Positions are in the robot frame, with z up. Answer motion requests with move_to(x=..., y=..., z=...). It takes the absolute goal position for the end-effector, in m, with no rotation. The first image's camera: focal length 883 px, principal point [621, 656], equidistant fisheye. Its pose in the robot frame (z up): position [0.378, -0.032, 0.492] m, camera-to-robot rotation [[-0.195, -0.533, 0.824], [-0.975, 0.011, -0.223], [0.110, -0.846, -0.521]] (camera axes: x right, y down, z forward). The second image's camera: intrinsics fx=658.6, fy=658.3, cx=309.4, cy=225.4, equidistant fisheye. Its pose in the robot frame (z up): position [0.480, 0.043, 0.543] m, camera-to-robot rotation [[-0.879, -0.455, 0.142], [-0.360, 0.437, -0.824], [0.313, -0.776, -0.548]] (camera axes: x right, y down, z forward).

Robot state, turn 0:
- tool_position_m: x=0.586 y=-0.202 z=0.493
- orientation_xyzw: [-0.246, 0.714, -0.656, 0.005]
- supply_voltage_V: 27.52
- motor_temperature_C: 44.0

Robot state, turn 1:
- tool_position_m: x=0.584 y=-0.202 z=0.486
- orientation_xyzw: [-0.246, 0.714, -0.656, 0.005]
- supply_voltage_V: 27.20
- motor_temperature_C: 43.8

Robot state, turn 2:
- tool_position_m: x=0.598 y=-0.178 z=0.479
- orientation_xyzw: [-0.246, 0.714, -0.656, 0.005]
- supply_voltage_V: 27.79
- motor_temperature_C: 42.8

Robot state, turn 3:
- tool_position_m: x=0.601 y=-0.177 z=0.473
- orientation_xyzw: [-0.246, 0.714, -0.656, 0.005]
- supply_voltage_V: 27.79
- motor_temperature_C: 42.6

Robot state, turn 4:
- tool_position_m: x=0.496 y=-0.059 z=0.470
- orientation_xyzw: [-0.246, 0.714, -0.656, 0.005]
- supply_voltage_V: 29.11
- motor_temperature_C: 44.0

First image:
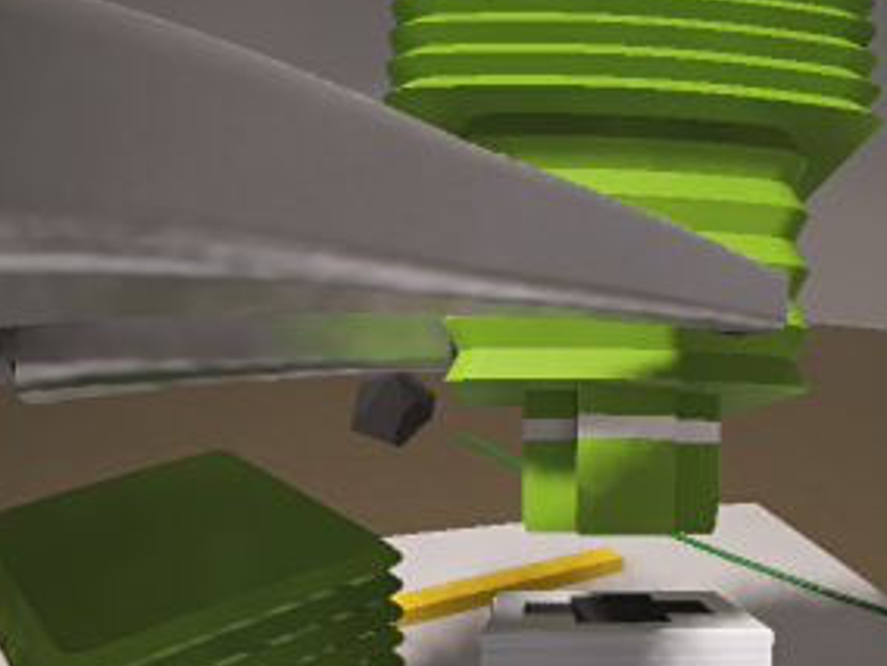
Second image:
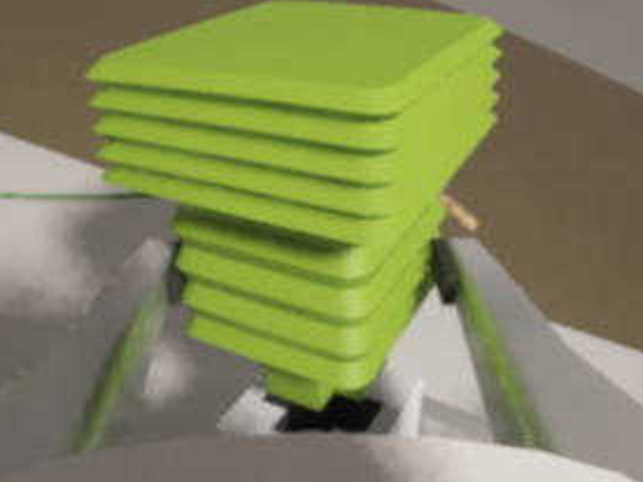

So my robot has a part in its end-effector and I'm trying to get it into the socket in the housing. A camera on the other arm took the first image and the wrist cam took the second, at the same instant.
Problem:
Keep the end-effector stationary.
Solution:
move_to(x=0.496, y=-0.059, z=0.470)

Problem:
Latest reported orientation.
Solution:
[-0.246, 0.714, -0.656, 0.005]
